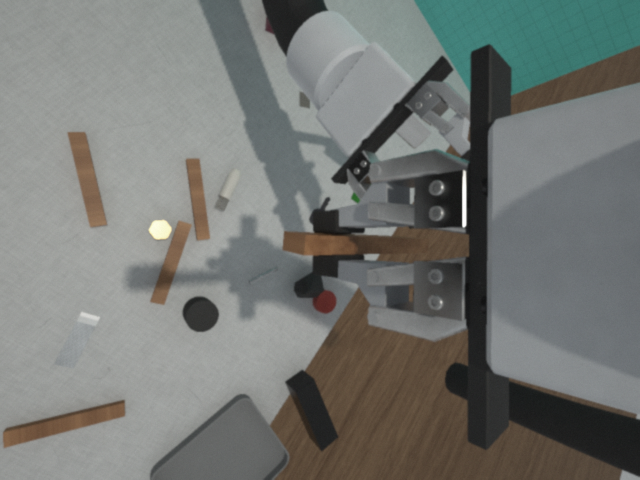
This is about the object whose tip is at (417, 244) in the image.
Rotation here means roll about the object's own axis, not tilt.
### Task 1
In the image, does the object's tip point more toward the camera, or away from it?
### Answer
Away
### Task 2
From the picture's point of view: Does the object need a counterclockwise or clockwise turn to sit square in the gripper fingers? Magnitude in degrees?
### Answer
7 degrees counterclockwise
